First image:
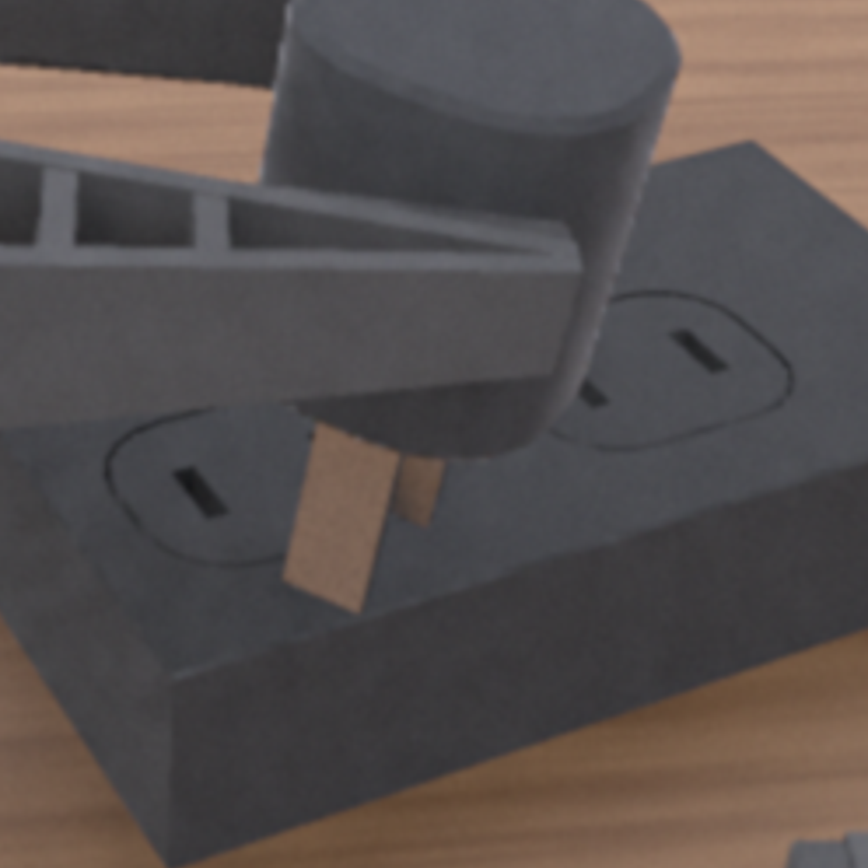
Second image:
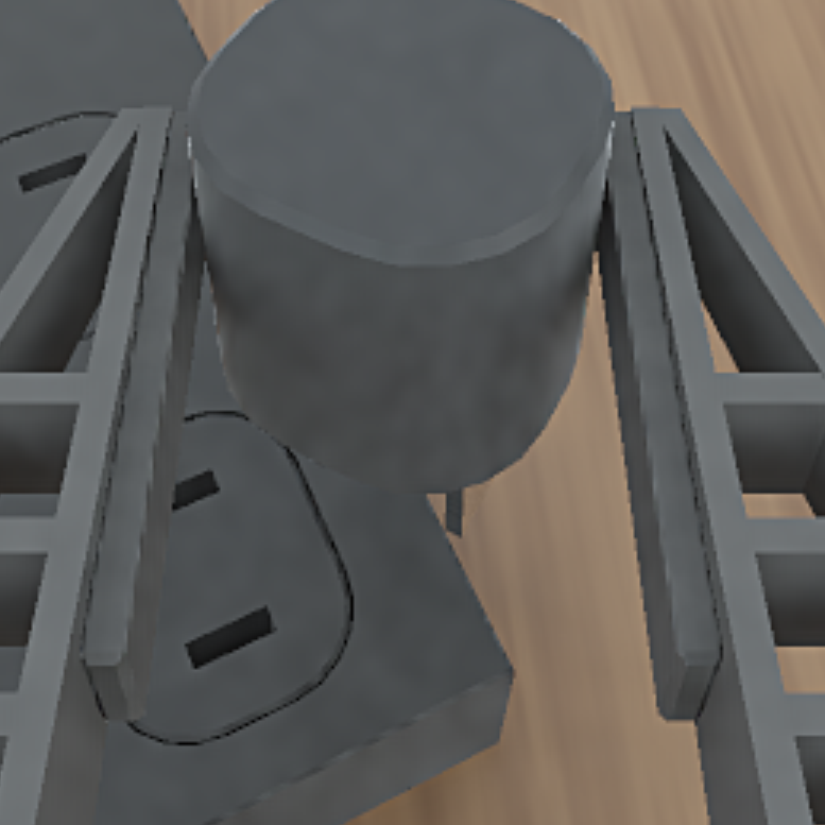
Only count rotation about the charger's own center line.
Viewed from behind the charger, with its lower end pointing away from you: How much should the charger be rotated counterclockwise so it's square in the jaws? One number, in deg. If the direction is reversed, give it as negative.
+29

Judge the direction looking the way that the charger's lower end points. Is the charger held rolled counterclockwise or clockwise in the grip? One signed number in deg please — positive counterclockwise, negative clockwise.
-29

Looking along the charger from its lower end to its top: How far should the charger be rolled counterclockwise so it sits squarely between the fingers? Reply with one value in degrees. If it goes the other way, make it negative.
-29
